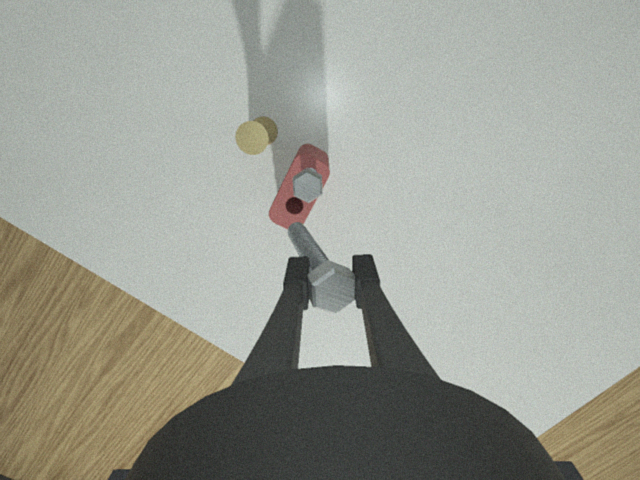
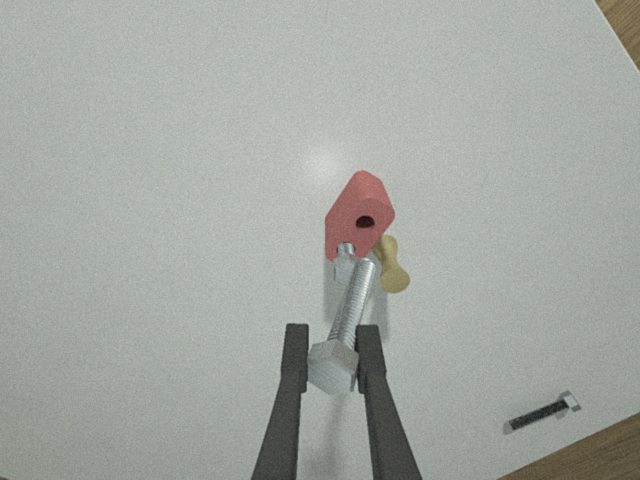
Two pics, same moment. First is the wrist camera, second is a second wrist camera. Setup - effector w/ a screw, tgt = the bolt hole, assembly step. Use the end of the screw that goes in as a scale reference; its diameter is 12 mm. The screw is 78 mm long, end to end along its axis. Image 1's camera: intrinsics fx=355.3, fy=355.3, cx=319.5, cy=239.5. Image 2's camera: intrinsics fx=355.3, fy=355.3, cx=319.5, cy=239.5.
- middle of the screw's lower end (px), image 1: (296, 231)
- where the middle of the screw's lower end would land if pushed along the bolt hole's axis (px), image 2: (357, 223)
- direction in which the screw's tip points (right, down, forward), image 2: [0.28, -0.47, 0.83]
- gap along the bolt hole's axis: 53 mm
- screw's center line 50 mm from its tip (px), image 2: (345, 327)
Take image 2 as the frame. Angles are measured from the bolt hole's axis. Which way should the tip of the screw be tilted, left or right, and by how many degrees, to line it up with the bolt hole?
Left, 15 degrees
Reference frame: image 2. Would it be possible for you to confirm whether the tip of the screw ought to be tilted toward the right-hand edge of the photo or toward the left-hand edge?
It ought to be tilted toward the left-hand edge.
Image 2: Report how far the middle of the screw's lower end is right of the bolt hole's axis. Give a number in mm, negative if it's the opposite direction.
-5
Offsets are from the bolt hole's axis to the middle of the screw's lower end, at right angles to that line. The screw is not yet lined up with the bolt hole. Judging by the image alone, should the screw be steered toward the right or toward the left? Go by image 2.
Toward the right
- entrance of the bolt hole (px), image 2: (365, 224)
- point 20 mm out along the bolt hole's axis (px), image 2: (368, 238)
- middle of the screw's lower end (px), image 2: (365, 266)
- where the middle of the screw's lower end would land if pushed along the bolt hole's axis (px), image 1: (301, 205)
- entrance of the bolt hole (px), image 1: (294, 205)
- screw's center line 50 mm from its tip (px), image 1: (317, 265)
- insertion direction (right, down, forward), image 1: [0.01, -0.38, 0.93]
